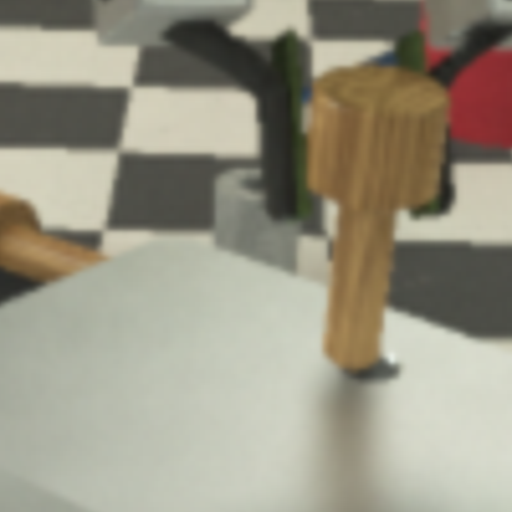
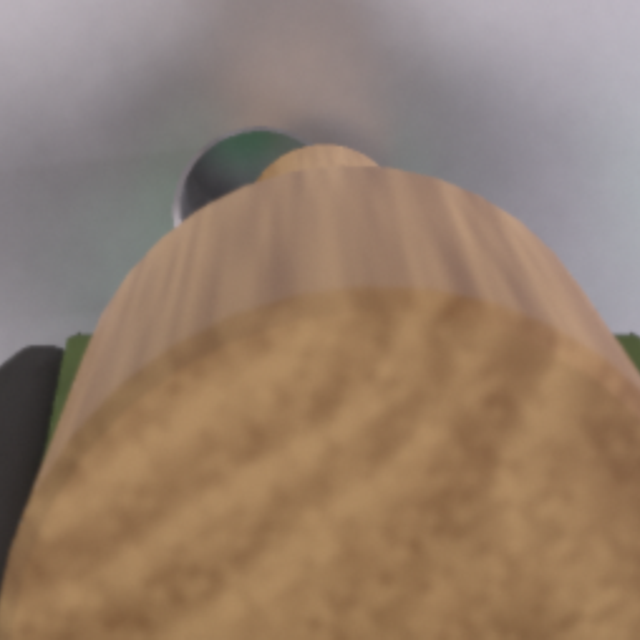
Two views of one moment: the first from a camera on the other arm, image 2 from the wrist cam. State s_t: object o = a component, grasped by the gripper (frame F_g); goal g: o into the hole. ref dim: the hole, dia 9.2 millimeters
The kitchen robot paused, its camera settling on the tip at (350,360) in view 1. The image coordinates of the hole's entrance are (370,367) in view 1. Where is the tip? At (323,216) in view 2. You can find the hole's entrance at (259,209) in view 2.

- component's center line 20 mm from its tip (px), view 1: (363,245)
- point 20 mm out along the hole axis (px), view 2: (263,354)
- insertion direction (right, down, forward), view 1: [-0.05, 0.91, 0.42]
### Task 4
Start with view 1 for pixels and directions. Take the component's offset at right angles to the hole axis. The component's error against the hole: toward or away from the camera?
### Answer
Toward
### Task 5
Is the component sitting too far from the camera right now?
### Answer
No
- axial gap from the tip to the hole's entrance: 1.7 mm
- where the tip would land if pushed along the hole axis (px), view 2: (321,206)
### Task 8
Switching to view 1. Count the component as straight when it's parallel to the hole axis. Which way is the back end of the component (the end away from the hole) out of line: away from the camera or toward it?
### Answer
Toward it
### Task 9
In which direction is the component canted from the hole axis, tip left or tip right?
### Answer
left
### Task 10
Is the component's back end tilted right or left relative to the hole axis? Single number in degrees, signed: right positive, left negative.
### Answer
3
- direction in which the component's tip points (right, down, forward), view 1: [-0.09, 0.88, 0.47]
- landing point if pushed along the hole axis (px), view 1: (349,370)
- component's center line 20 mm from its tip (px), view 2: (337,336)
